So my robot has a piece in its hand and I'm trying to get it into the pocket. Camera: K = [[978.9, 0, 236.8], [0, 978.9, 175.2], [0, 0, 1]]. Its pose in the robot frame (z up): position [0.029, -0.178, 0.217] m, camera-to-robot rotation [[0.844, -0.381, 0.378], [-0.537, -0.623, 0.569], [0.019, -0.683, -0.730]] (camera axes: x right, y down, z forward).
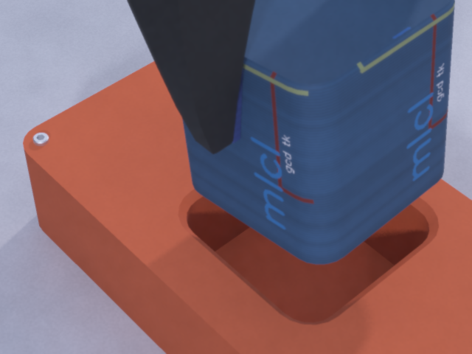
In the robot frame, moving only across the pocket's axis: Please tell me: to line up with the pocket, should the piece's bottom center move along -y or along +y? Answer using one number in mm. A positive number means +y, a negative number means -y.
1.4

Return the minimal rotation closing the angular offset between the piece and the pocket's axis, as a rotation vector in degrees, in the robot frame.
[9, 2, 0]

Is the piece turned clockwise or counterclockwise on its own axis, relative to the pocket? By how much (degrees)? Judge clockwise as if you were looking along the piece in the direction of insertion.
Counterclockwise, 1 deg

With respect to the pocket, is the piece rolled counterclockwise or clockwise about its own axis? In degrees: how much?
Counterclockwise, 1 deg

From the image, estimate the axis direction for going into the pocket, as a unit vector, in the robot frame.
[0.00, 0.00, -1.00]

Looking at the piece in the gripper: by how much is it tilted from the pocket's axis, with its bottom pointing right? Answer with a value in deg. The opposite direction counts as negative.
7

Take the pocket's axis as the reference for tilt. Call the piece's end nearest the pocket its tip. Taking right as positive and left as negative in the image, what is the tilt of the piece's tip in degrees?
7°

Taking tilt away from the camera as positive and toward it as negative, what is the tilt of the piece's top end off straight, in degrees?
+6°

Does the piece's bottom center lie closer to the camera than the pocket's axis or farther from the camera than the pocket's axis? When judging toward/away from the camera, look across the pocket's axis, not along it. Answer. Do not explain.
Closer

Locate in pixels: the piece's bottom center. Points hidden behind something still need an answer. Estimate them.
(316, 177)

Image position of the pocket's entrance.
(308, 216)

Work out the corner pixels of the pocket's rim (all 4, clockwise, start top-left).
(173, 210), (307, 122), (443, 222), (309, 329)

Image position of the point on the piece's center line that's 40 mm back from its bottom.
(310, 33)

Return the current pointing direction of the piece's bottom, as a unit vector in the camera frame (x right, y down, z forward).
[0.09, 0.76, 0.64]

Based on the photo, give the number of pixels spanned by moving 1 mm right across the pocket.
4.0

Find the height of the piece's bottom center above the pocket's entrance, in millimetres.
15.5 mm

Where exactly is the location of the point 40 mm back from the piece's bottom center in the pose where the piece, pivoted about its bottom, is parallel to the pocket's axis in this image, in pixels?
(331, 46)

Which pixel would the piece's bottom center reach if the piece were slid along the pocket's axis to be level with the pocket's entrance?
(312, 219)
